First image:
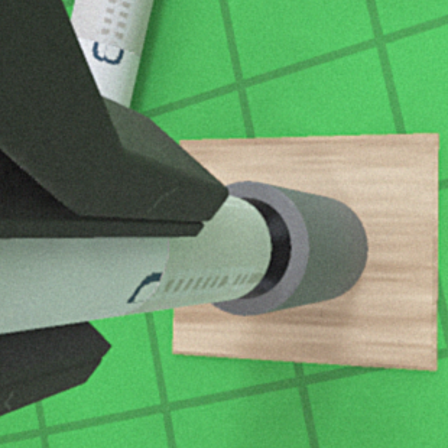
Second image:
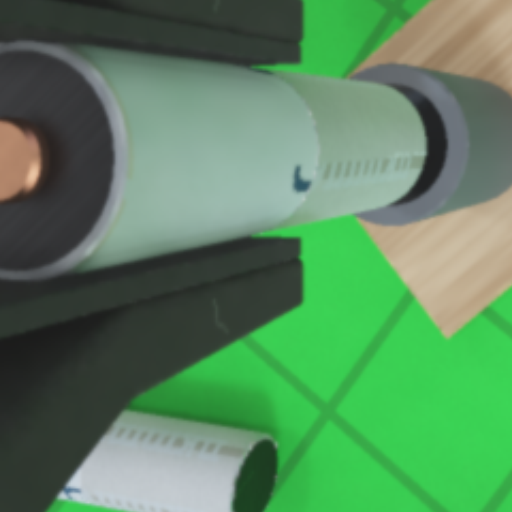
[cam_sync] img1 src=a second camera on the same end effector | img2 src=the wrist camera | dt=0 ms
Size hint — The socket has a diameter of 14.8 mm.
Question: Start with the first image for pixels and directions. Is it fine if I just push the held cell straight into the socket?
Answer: Yes. It's lined up and straight, so guide it straight in.
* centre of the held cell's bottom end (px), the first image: [223, 247]
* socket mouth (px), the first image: [244, 248]
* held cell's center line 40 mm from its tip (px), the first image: [7, 246]
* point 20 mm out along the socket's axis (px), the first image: [172, 247]
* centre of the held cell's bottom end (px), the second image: [367, 145]
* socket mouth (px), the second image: [389, 144]
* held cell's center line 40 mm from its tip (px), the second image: [131, 155]
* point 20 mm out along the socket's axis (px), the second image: [311, 147]
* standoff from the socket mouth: 6.6 mm
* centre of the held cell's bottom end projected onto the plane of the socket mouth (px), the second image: [389, 144]
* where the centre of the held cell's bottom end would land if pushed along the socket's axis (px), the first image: [244, 248]
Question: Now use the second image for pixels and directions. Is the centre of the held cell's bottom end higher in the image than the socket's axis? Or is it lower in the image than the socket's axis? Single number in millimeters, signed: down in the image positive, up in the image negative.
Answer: 0.0
